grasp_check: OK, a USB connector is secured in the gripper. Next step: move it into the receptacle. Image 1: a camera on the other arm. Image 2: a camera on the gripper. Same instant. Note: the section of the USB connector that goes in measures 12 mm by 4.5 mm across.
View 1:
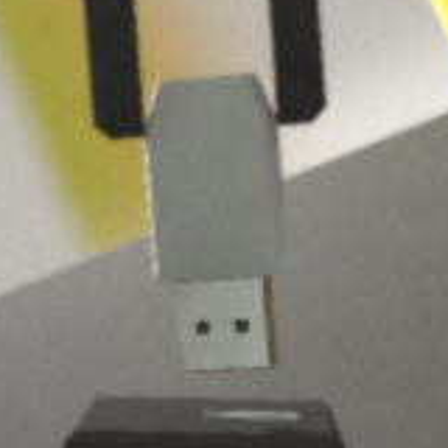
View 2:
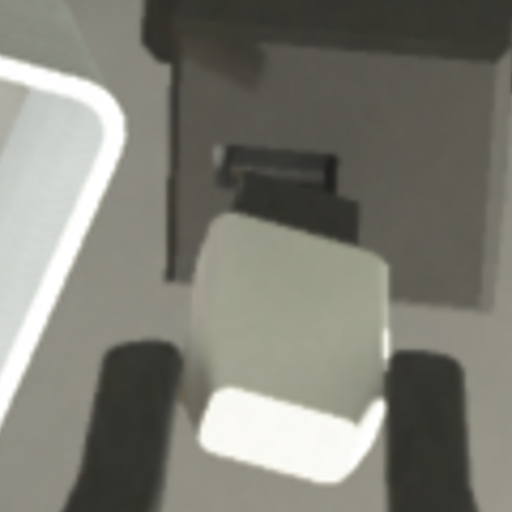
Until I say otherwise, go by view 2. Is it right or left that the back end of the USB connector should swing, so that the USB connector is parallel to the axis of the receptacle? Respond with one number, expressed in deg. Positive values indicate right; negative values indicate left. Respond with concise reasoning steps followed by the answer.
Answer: Tip at (296, 203)
30 mm back along its center line: (283, 378)
If it were straight, that would be at (247, 371)
The difference has a component of 36.9 px right
At about 11.62 px/mm, that's 36.9 / 11.62 = 3.2 mm
Its back end leans asin(3.2 / 30) = 6° that way, so its tip points left
Answer: -6
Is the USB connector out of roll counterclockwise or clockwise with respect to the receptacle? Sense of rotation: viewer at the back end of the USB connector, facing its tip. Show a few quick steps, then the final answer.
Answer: Across its tip, its midline runs from (237, 186) to (353, 220)
Matched to the receptacle, that would run from (235, 201) to (356, 205)
So it's rolled about 16° clockwise
Answer: Clockwise
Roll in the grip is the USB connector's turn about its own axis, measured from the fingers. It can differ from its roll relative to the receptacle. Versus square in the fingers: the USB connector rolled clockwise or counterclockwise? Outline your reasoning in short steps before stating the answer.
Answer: Across its tip, its midline runs from (237, 186) to (353, 220)
Square in the fingers, that would run from (235, 201) to (356, 205)
So it's rolled about 16° clockwise
Answer: Clockwise
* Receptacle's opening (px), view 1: (251, 414)
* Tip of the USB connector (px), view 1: (230, 368)
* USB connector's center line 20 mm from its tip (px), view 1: (218, 216)
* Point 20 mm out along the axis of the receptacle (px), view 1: (254, 262)
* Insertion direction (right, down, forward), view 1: [-0.02, 1.00, -0.02]
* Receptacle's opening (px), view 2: (276, 171)
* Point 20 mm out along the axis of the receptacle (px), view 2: (244, 272)
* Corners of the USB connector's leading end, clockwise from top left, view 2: (244, 167), (360, 201), (346, 239), (231, 205)
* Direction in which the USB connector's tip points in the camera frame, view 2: [-0.02, -0.31, 0.95]
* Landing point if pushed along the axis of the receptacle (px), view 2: (304, 175)
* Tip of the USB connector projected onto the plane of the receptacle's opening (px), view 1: (229, 414)
